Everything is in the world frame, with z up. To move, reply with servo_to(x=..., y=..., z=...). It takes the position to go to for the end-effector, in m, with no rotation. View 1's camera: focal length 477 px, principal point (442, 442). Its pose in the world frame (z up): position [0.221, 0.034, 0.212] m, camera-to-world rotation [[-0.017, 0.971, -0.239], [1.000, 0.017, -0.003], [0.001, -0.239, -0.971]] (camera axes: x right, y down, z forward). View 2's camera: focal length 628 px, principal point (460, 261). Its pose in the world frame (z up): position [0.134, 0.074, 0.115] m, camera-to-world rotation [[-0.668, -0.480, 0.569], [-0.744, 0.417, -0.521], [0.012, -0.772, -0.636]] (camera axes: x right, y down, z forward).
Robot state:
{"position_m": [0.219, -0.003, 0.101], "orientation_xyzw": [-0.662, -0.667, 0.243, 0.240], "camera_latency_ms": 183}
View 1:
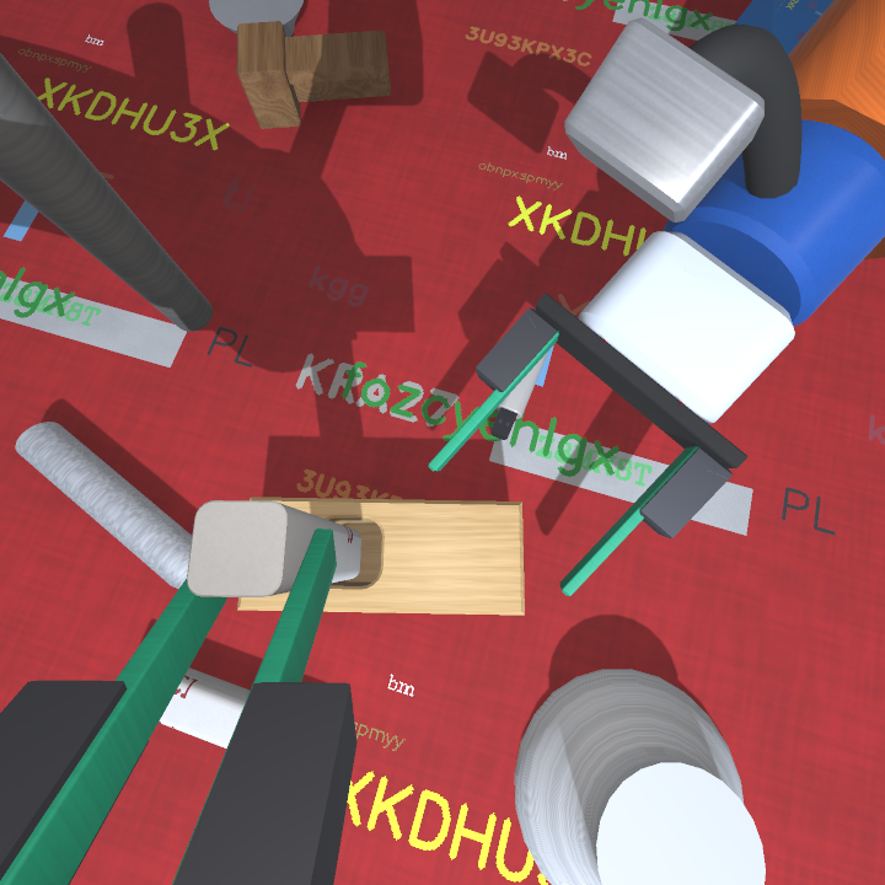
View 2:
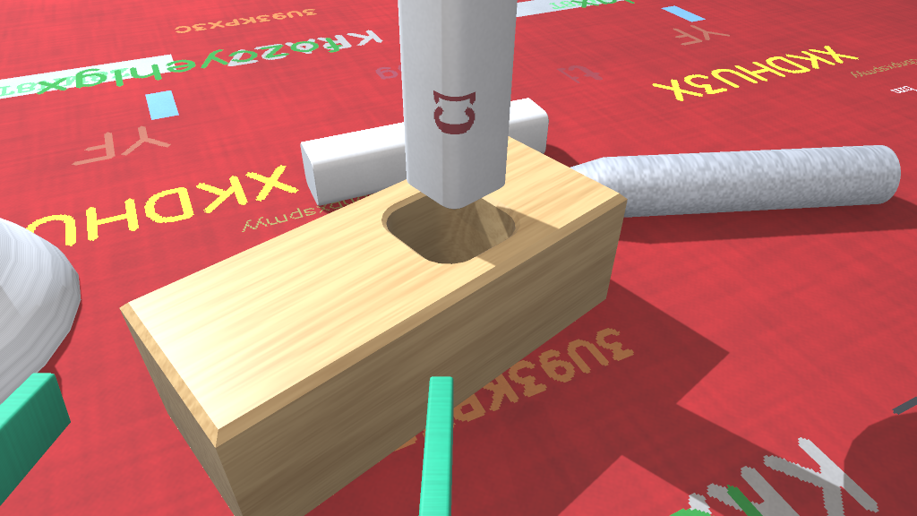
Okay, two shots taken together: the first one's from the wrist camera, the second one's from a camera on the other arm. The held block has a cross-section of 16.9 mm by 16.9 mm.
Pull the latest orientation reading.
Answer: [-0.662, -0.667, 0.243, 0.240]
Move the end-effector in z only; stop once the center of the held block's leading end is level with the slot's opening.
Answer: servo_to(x=0.219, y=-0.003, z=0.093)
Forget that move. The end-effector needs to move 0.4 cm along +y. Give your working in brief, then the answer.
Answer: Now at [0.219, -0.003, 0.101]
Move by [0.000, 0.004, 0.000]
x: 0.219 + 0.000 = 0.219
y: -0.003 + 0.004 = 0.001
z: 0.101 + 0.000 = 0.101
Final answer: servo_to(x=0.219, y=0.001, z=0.101)
